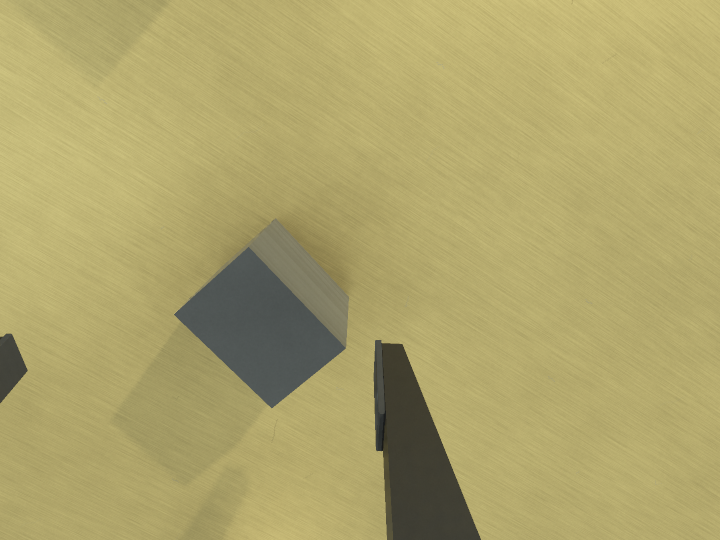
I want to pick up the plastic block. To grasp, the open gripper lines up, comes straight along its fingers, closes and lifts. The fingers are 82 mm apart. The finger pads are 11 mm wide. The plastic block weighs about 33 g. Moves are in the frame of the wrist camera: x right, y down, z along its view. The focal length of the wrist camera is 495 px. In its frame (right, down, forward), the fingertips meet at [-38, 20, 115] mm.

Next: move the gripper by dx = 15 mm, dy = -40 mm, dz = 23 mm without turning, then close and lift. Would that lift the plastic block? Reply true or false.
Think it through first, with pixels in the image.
Open fingertips: [133, 194] and [426, 200]
Their height above the table: 16 mm
Way in: clear.
The fingers overlap it by 26 mm from their tips.
They meet a corner or a slope.
That's too steep for friction to hold.
Answer: false
